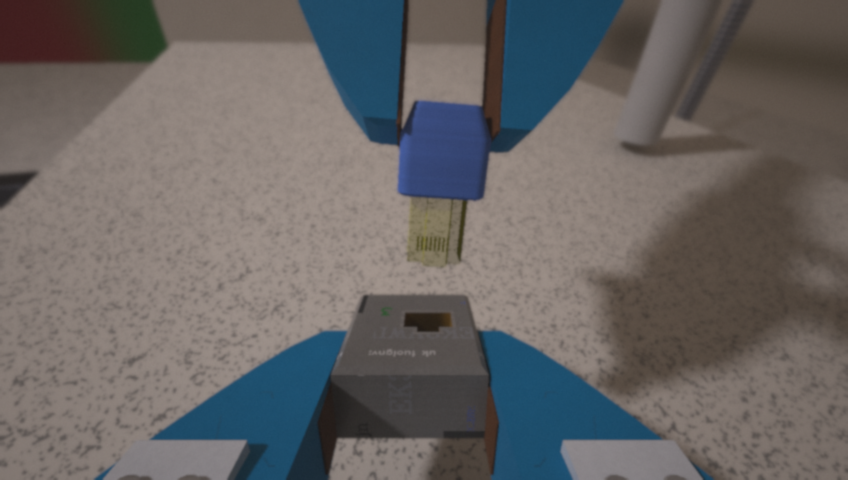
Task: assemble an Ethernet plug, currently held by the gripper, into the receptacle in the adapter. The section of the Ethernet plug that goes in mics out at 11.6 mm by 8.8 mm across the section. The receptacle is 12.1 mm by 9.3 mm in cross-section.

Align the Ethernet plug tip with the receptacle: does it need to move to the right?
No
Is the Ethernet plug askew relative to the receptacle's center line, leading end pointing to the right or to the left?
Left
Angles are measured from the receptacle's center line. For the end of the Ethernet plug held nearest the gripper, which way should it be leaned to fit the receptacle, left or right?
left
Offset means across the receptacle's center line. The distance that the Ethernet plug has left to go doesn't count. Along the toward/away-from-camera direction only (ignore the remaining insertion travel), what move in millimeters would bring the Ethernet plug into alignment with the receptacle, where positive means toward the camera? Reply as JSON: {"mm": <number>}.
{"mm": -5}
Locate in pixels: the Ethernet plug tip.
(432, 258)
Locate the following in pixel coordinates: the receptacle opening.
(427, 319)
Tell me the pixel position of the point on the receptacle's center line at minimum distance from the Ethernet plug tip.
(428, 250)
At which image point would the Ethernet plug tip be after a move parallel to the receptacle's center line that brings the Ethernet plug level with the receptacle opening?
(432, 330)
